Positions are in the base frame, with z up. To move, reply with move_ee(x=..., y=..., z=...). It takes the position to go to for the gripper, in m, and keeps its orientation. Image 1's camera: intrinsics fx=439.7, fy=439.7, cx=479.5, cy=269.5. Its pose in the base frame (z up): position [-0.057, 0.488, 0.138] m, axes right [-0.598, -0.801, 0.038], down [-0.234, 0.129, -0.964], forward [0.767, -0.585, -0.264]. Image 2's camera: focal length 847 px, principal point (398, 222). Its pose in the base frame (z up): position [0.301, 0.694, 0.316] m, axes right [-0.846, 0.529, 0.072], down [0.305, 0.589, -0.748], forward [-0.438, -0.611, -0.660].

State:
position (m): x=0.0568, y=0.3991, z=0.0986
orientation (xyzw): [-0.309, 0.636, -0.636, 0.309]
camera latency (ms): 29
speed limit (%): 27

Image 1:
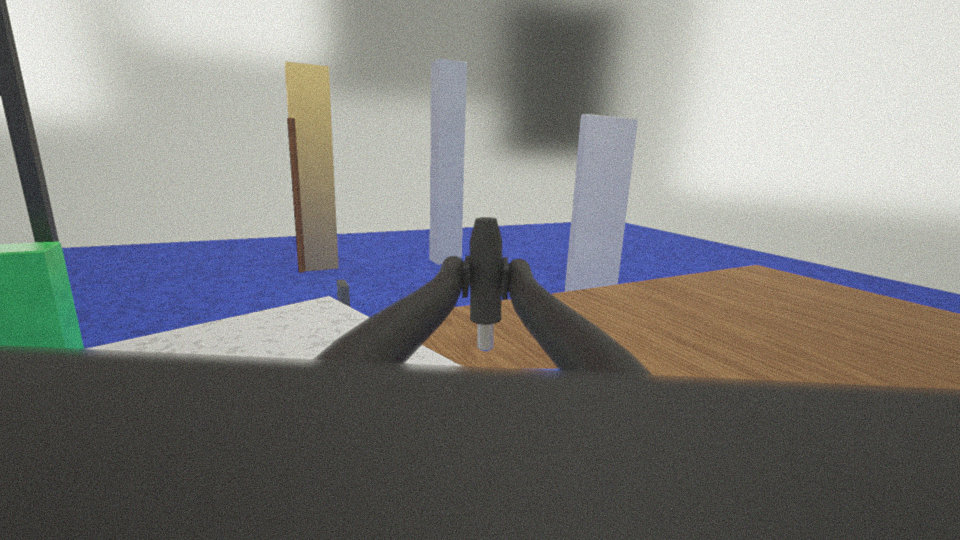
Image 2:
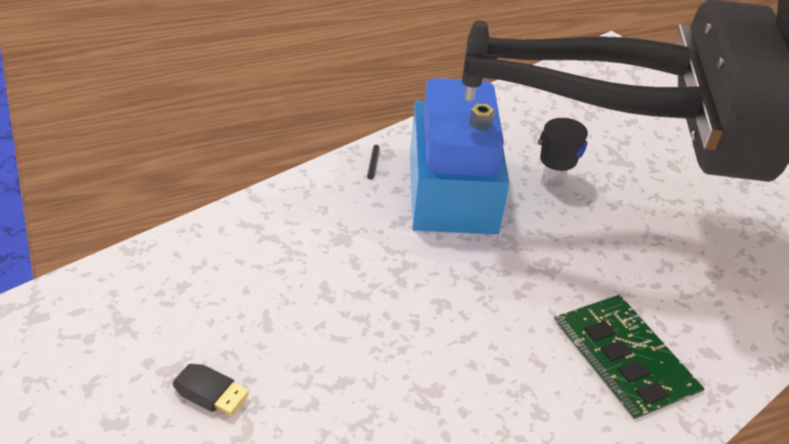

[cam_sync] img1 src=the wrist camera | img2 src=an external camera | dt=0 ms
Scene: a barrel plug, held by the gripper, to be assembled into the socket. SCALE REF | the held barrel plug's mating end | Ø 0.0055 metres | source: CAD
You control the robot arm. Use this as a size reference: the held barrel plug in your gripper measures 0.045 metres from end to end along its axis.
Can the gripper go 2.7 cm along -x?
move_ee(x=0.0298, y=0.3991, z=0.0986)

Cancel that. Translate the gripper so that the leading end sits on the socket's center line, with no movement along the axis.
move_ee(x=0.0468, y=0.4001, z=0.0986)
